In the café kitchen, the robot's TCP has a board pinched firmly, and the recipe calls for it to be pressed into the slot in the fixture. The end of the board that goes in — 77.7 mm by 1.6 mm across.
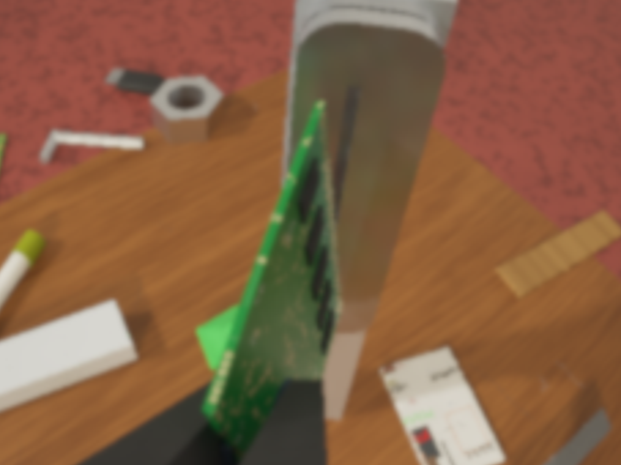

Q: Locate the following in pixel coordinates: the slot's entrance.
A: (332, 217)
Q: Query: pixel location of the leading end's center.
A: (331, 224)
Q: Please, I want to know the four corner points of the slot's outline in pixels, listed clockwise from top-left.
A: (347, 88), (360, 89), (323, 304), (314, 304)
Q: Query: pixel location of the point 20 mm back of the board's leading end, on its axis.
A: (309, 297)
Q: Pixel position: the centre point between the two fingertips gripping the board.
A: (272, 412)
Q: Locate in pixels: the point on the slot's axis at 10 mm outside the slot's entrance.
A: (331, 250)
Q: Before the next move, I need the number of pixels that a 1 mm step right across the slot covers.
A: 4.2
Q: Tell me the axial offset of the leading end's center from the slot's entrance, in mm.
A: 3
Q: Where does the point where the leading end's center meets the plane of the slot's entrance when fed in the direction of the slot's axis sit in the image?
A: (332, 216)
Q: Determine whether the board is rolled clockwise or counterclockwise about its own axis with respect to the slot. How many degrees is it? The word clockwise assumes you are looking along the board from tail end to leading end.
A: 8 deg counterclockwise
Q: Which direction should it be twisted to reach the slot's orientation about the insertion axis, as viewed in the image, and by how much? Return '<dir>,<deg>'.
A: clockwise,8
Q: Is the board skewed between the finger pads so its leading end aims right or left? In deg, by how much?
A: 12 deg right
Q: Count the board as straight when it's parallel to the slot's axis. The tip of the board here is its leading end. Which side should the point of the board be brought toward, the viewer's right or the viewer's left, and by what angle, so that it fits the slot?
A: The viewer's left, 12°
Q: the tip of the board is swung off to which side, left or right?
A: right
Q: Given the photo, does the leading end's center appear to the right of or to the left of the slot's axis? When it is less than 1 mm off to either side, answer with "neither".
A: neither
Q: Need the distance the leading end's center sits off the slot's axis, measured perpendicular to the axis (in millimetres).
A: 0
